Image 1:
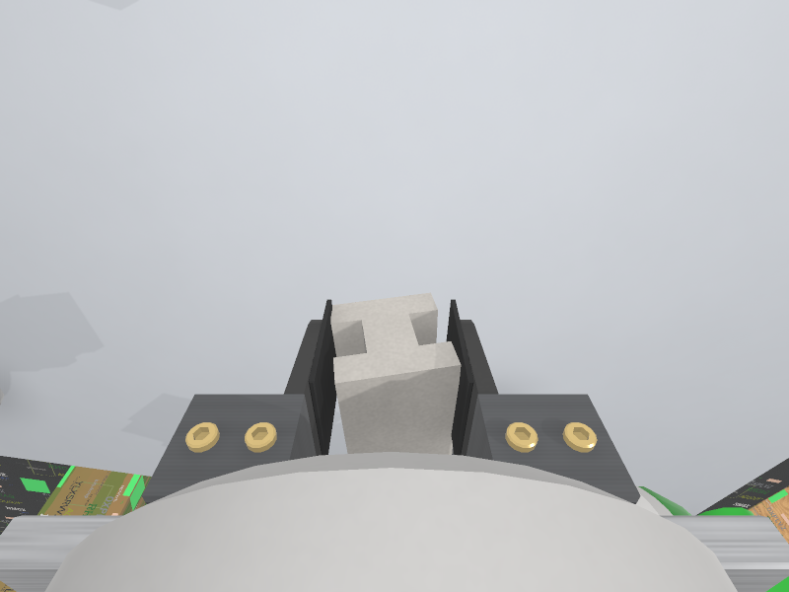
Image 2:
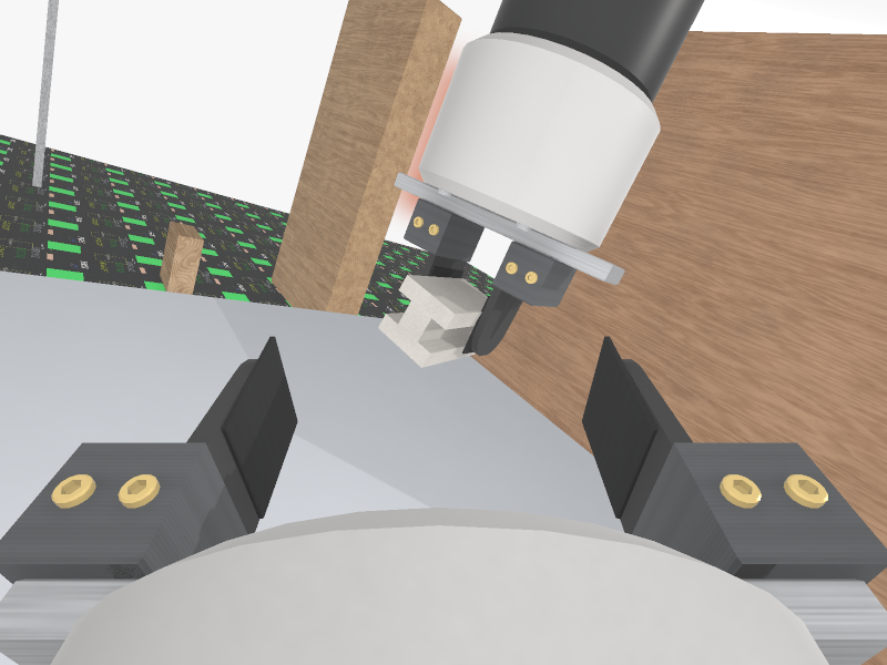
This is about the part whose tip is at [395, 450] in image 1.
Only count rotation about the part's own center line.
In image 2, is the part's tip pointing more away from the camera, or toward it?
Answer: toward
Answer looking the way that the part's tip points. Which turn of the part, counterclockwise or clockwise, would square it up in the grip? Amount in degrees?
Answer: 9 deg clockwise
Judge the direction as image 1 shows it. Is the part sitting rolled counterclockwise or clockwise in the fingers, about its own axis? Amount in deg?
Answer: 9 deg counterclockwise
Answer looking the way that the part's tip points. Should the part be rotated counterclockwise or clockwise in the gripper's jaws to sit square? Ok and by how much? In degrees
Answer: 9 deg clockwise
